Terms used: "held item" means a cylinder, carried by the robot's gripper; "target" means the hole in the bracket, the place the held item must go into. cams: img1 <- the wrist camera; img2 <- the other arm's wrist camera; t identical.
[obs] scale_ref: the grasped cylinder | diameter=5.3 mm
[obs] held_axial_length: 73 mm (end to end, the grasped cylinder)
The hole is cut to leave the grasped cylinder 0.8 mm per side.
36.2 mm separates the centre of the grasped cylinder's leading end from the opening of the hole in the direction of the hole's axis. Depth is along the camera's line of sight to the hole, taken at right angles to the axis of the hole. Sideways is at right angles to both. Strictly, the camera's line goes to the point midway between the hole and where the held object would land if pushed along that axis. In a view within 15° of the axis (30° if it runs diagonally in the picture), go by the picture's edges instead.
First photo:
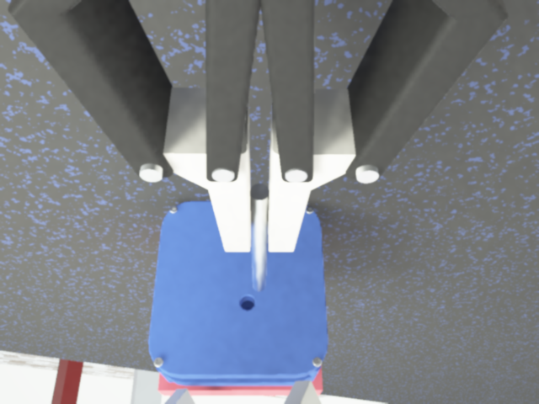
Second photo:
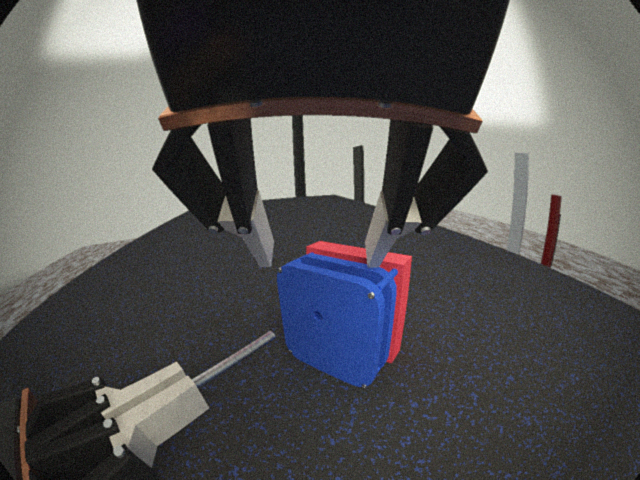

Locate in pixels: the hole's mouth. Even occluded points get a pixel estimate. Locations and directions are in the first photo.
(247, 302)

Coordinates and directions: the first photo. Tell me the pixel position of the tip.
(259, 285)

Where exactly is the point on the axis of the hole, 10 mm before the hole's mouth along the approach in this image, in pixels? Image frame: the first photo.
(247, 295)

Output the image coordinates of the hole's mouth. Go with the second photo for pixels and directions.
(317, 316)

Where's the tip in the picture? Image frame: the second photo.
(272, 334)

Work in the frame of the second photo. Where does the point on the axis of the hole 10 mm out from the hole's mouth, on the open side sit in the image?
(308, 323)

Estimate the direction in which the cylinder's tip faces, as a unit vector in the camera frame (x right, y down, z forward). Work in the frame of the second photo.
[0.58, -0.25, 0.77]

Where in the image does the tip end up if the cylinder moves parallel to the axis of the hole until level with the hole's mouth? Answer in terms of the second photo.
(311, 308)

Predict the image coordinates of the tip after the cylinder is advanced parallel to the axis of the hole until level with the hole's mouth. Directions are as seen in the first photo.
(259, 312)

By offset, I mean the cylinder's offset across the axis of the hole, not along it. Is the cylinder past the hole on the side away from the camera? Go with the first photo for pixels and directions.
No

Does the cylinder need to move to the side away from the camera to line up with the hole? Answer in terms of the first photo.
Yes
